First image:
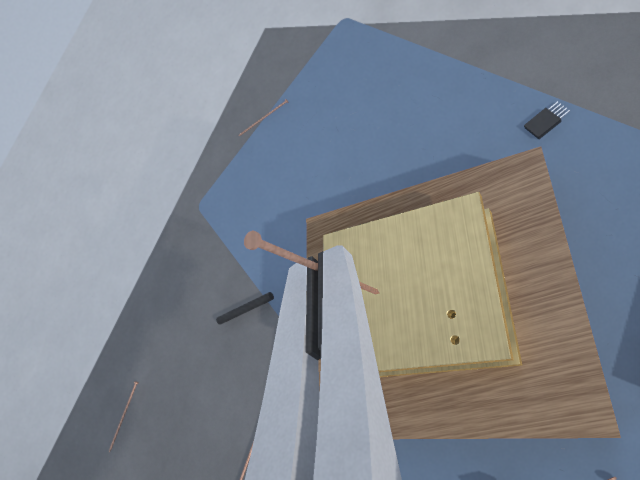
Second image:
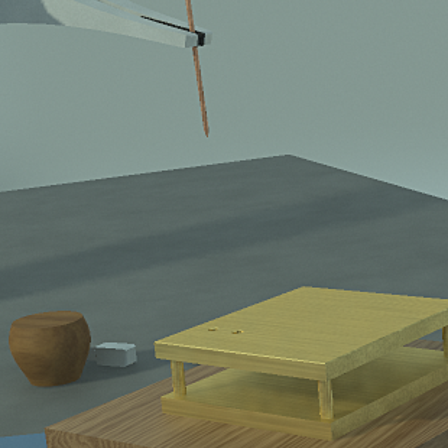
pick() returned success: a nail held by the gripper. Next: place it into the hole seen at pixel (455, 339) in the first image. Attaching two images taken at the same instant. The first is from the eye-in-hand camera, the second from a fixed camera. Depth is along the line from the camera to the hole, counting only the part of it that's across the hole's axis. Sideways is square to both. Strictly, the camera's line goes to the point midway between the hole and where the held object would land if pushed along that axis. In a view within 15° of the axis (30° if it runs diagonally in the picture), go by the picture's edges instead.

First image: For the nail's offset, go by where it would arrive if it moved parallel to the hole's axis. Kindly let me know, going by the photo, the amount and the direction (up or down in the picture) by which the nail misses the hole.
Up, 2.6 mm
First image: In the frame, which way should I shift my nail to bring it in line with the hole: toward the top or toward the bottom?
bottom
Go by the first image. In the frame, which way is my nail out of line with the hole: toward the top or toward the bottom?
top
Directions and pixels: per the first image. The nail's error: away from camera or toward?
Away from the camera.
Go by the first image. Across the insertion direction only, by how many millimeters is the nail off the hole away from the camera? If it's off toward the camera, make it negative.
+5.2 mm
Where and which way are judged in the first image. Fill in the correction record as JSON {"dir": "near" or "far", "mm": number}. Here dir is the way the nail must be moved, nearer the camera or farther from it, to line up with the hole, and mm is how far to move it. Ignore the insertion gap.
{"dir": "near", "mm": 5.2}
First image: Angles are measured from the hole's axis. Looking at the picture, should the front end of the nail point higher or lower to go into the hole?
lower
